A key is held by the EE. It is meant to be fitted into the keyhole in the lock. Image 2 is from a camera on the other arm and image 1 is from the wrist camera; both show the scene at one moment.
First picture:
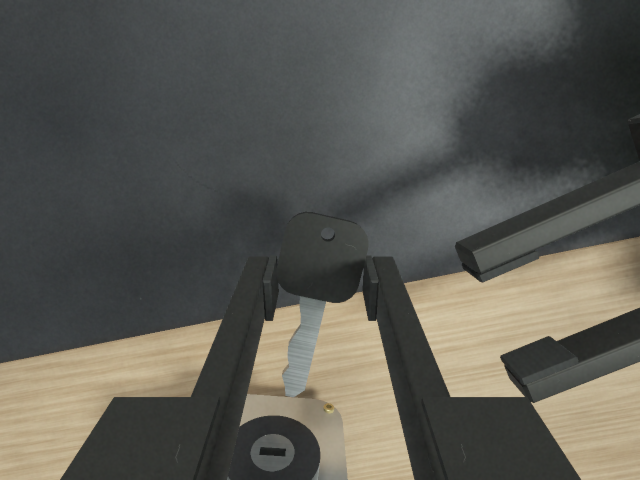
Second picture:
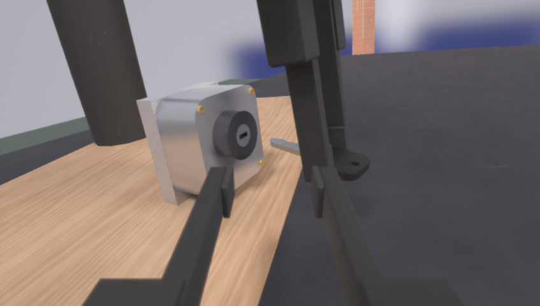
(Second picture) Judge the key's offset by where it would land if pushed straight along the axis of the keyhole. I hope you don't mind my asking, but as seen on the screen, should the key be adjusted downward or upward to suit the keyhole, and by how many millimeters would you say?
Upward, 1.5 mm
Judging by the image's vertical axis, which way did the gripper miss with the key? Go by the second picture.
Down
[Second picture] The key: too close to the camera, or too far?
Too close
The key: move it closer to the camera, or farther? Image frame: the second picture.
Farther
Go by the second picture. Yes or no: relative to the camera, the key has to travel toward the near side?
No
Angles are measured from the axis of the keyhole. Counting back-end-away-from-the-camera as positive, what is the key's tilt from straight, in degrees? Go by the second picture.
-4 degrees
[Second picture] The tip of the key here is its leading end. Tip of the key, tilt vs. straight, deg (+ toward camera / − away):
-4°
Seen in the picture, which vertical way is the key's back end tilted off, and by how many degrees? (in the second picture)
Down, 10°
